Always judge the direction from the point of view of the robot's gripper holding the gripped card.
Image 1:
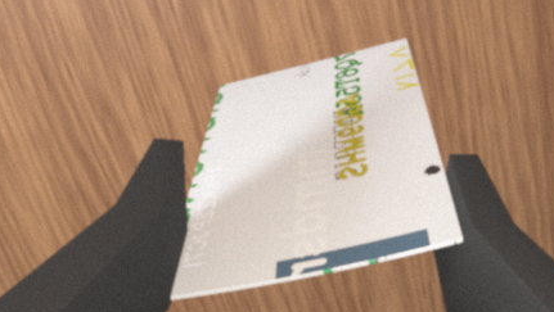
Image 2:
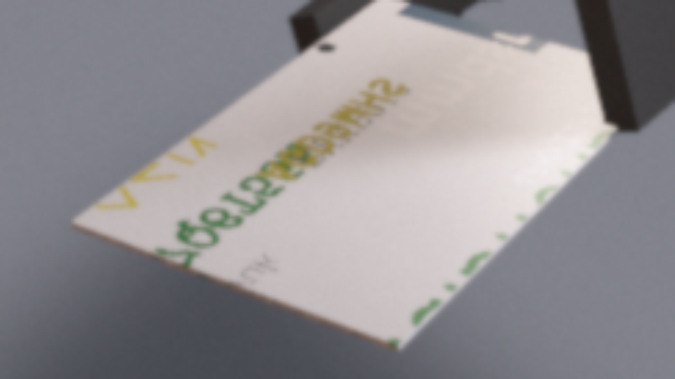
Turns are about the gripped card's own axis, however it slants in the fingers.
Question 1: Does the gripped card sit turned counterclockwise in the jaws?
Yes
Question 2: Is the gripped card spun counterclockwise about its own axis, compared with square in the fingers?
Yes
